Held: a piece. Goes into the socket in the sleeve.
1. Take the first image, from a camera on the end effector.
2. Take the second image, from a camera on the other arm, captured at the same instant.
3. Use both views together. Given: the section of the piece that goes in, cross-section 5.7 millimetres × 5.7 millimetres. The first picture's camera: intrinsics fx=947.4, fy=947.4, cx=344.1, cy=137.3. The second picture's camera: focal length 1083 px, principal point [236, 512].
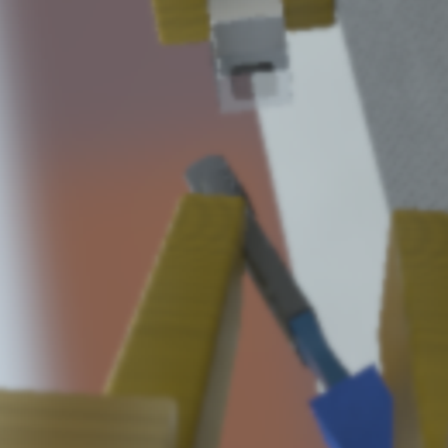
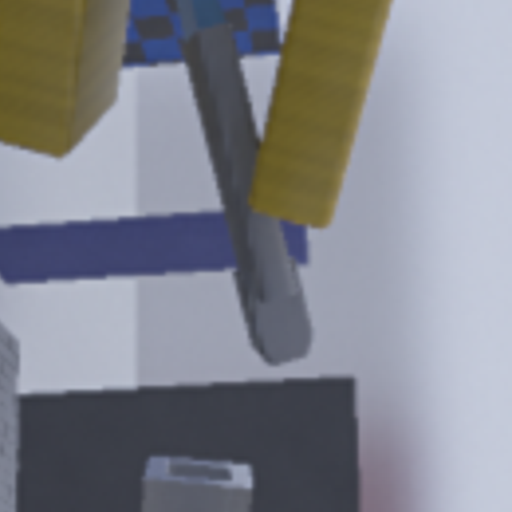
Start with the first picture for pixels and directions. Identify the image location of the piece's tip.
[203, 169]
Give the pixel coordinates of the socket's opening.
[253, 81]
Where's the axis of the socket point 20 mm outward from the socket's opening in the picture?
[263, 185]
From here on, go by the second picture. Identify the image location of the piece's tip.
[286, 359]
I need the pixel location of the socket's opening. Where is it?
[199, 471]
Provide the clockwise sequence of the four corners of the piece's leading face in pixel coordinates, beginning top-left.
[265, 362], [299, 352], [308, 356], [273, 366]
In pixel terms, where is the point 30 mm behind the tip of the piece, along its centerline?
[208, 50]
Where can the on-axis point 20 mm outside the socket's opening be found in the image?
[218, 266]
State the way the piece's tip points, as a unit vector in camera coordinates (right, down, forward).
[0.26, 0.92, 0.28]
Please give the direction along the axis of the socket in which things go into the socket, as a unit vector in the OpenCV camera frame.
[-0.10, 0.96, 0.25]
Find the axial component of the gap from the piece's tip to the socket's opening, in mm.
11.4 mm
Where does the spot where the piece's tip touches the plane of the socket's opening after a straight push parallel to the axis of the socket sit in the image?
[274, 468]
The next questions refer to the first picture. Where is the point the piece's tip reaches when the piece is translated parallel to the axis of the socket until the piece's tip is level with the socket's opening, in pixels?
[201, 112]
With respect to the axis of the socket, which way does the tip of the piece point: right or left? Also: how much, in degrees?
Left, 20.6°
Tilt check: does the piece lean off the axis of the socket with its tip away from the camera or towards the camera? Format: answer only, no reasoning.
Away
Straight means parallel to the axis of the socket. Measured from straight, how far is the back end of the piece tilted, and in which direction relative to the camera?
3.6°, toward the camera
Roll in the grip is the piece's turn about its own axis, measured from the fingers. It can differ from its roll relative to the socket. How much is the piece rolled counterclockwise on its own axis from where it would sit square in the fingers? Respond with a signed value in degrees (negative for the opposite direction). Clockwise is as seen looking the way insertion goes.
+17.1
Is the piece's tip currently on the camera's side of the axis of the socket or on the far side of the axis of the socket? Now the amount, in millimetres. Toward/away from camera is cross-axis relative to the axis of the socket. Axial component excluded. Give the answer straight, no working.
Far side, 5.2 mm
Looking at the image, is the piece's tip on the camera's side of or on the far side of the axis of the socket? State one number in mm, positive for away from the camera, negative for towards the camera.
+5.2
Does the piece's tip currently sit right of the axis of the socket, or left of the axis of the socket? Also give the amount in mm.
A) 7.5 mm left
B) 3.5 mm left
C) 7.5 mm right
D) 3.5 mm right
A
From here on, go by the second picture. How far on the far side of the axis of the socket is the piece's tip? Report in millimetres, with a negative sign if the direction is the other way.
+5.0
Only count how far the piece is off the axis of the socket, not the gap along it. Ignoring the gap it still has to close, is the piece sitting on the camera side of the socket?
No
